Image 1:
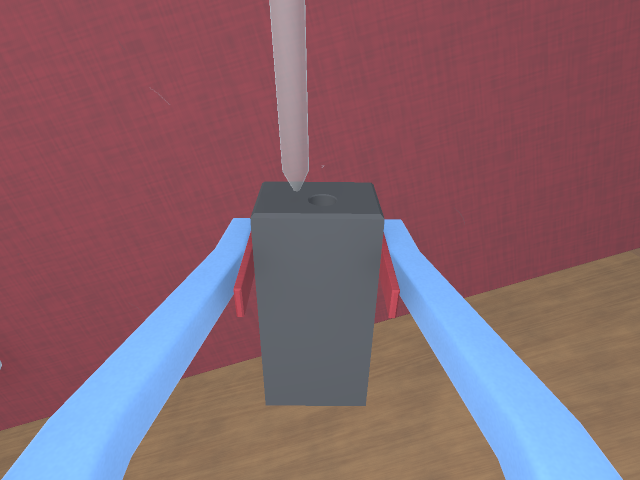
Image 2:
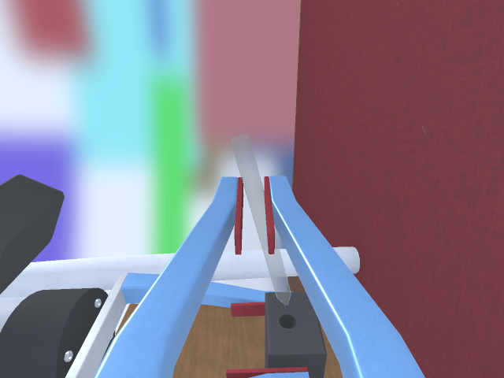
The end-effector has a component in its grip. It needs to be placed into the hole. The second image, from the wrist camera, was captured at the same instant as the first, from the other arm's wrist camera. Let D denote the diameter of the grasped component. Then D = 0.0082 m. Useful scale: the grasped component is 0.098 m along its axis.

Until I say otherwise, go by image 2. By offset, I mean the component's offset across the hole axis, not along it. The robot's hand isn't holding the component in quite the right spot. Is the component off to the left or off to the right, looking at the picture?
It's off to the left.

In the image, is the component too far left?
Yes

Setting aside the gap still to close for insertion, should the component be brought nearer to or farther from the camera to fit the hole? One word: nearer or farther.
nearer

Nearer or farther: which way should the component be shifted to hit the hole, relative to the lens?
Nearer

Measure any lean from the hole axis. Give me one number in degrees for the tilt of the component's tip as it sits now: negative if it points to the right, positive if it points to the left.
-13°

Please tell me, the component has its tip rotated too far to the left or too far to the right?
Too far to the right.
